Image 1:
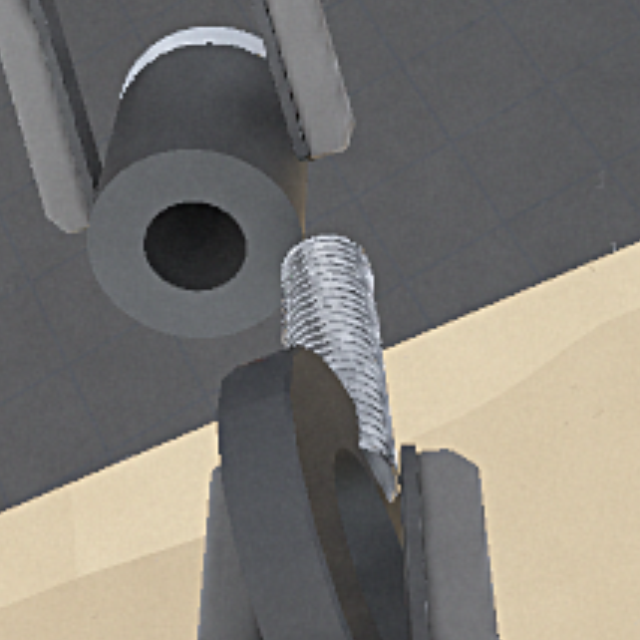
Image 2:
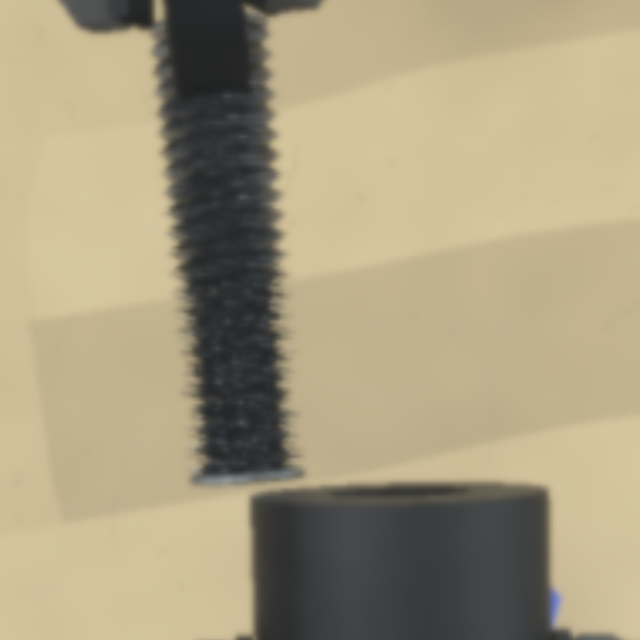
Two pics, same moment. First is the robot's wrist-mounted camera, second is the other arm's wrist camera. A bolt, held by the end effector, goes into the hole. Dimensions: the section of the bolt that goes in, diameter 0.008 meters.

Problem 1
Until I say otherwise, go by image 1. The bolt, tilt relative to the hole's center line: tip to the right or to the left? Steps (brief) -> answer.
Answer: Tip at (325, 272)
30 mm back along its center line: (344, 490)
If it were straight, that would be at (320, 492)
The difference has a component of 23.3 px to the right
At about 14.16 px/mm, that's 23.3 / 14.16 = 1.6 mm
Its back end leans asin(1.6 / 30) = 3° that way, so its tip points to the left
Final answer: Left

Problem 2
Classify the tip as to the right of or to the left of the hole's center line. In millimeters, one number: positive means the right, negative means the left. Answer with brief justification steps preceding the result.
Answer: Tip at (325, 272), hole at (195, 247)
Gap along the axis ≈ 0.5 mm
Pushed straight in, it lands at (326, 269)
Its miss has a component of 132.2 px to the right
Scale that way ≈ 11.73 px/mm
Offset = 132.2 / 11.73 = 11.3 mm
Final answer: +11.3

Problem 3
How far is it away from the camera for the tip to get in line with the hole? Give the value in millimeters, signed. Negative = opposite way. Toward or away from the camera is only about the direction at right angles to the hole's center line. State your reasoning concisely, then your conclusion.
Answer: Image 1: tip at (325, 272), hole at (195, 247)
Image 2: tip at (247, 481), hole at (398, 491)
Let g be the gap along the axis, d the offset away from image 1's camera, and s the offset to the right in image 1
s ≈ 11.3 mm
In image 1 it looks 0.5 mm out along the axis: 0.51 g + 0.86 d - 0.07 s = 0.5
In image 2 it looks 0.9 mm out along the axis: 1.0 g + 0.06 d + 0.03 s = 0.9
Solving: g = 0.5 mm, d = 1.2 mm
Final answer: -1.2
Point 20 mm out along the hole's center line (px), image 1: (174, 381)
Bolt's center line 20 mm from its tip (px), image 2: (221, 171)
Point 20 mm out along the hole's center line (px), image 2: (390, 164)
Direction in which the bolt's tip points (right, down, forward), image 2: [0.08, 0.99, 0.06]
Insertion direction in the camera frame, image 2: [0.03, 1.00, 0.08]
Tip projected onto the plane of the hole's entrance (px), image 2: (247, 489)

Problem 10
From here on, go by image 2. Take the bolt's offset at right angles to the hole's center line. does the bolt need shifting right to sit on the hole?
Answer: yes
